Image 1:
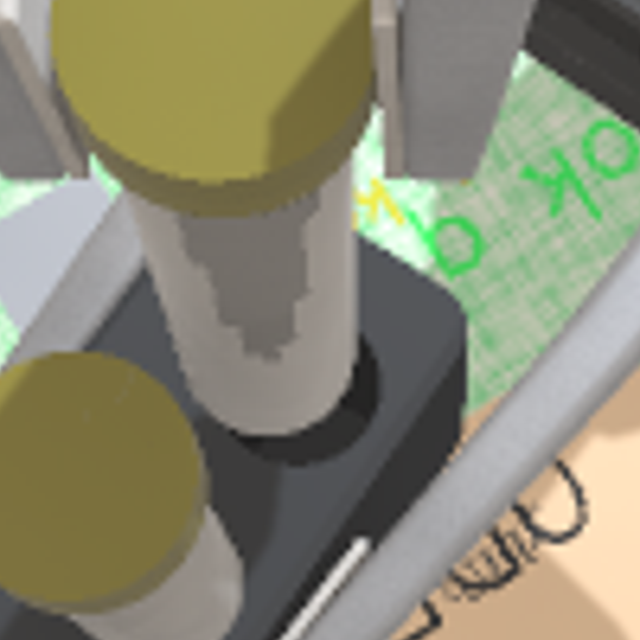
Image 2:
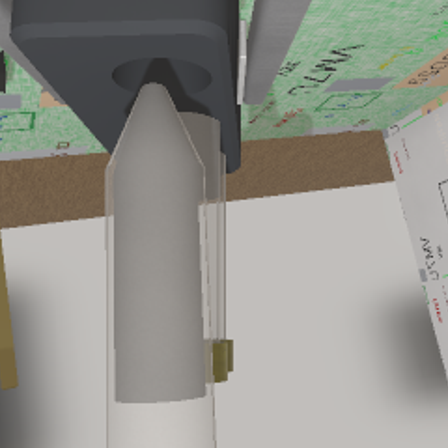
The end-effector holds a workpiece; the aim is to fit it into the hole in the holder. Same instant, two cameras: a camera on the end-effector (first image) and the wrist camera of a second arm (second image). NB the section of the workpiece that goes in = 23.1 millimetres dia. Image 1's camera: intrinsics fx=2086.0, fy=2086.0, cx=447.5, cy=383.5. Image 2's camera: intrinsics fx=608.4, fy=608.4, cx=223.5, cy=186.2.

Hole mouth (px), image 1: [299, 385]
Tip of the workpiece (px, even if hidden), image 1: [274, 388]
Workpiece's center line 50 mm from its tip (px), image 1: [258, 291]
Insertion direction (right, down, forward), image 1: [0.00, 0.26, 0.97]
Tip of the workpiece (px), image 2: [153, 88]
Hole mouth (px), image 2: [162, 78]
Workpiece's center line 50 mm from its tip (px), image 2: [158, 296]
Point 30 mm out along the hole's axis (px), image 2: [159, 201]
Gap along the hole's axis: 1.3 mm
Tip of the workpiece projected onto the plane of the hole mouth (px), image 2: [153, 83]
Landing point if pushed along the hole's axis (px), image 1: [275, 390]

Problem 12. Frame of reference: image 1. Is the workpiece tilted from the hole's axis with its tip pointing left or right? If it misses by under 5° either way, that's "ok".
ok

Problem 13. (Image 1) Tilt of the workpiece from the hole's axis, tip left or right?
Left

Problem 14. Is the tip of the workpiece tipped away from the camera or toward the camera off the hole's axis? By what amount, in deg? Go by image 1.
Away, 2°

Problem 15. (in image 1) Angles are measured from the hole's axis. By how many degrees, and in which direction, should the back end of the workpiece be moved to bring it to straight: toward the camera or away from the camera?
2°, away from the camera
